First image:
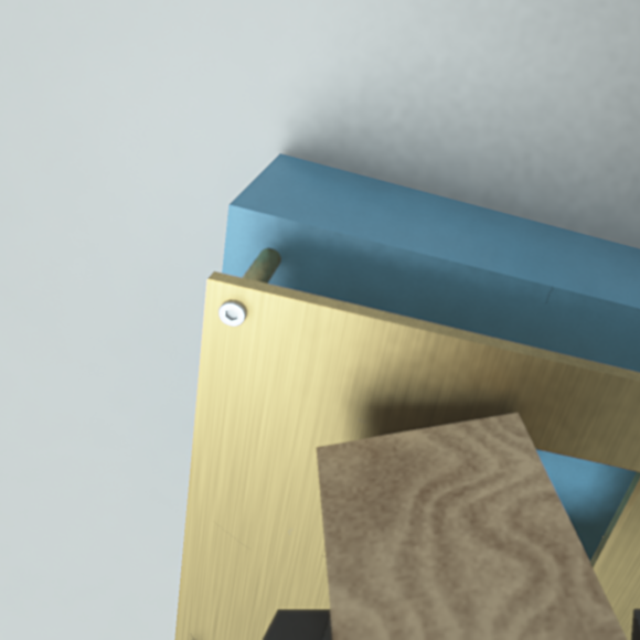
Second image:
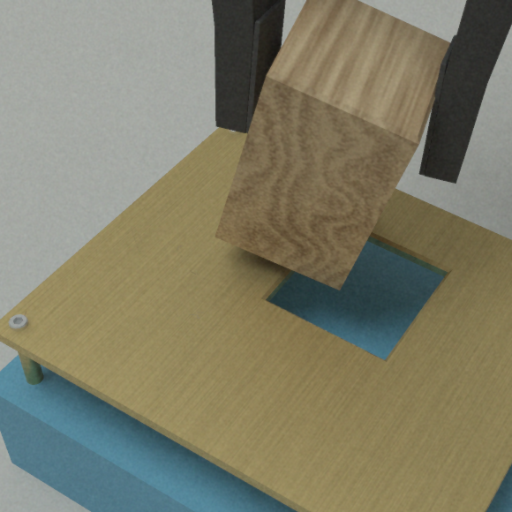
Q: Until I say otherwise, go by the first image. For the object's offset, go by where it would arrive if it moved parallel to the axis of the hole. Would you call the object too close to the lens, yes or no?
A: Yes

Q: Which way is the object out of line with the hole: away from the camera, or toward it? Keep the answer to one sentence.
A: It is out of line toward the camera.

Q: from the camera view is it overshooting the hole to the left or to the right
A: to the left

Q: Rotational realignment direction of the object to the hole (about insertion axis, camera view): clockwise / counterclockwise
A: clockwise

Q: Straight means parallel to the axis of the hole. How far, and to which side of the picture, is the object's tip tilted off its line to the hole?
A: 15° to the left

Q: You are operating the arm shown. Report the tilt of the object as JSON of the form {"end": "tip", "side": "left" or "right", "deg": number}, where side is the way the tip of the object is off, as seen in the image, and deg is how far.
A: {"end": "tip", "side": "left", "deg": 15}

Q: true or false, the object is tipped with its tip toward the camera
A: true

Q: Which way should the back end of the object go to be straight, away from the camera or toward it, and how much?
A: Toward the camera, 5 degrees.

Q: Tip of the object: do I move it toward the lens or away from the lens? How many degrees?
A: Away from the lens, 5°
